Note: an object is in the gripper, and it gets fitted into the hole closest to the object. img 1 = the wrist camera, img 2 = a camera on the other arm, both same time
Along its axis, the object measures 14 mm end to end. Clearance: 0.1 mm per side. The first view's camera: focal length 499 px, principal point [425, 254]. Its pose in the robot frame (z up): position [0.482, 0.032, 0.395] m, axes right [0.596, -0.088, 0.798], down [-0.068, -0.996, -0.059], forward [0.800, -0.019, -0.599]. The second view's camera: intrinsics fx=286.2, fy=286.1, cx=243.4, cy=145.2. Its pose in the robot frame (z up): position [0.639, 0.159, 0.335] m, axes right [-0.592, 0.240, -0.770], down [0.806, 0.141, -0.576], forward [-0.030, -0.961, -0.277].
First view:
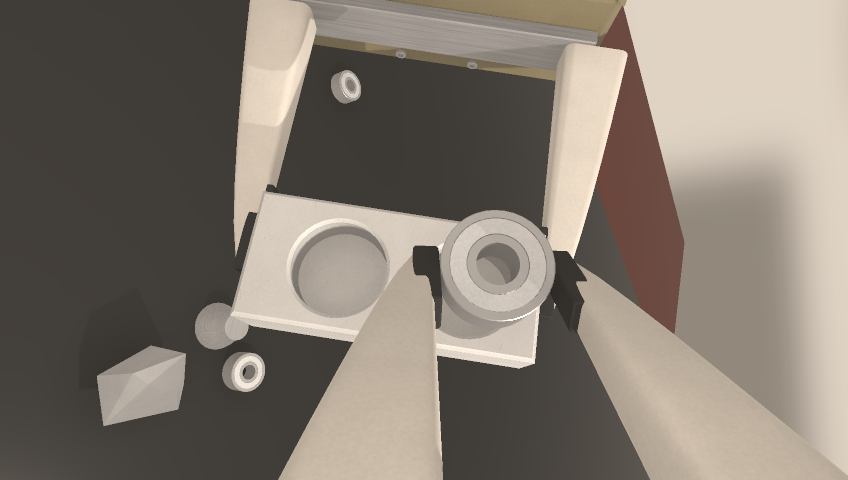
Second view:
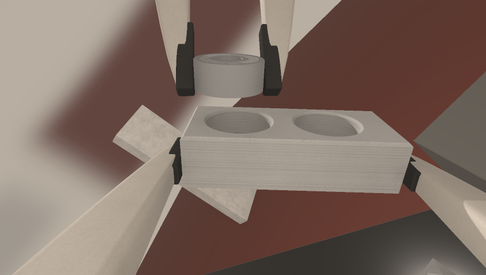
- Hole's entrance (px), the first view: [467, 287]
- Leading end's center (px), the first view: [490, 275]
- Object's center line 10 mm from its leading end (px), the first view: [495, 267]
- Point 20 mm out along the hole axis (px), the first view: [475, 272]
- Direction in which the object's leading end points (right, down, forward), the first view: [-0.03, 0.28, 0.96]
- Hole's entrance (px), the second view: [239, 119]
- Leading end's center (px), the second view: [229, 88]
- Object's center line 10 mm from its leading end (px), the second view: [229, 67]
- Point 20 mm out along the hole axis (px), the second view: [239, 80]
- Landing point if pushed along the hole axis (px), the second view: [228, 120]
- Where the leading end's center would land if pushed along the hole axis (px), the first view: [483, 287]
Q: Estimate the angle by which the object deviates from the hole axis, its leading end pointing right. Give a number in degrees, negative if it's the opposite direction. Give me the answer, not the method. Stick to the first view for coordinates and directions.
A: 0
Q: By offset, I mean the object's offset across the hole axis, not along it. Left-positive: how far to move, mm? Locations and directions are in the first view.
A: 5.2 mm
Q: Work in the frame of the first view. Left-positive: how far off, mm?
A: -5.2 mm
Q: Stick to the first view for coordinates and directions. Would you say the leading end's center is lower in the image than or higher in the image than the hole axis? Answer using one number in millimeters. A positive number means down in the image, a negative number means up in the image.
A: 0.0
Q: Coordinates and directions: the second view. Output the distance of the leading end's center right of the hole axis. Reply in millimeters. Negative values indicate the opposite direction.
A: -5.1
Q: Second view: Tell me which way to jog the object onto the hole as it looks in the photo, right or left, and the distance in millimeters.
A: Right, 5.1 millimeters
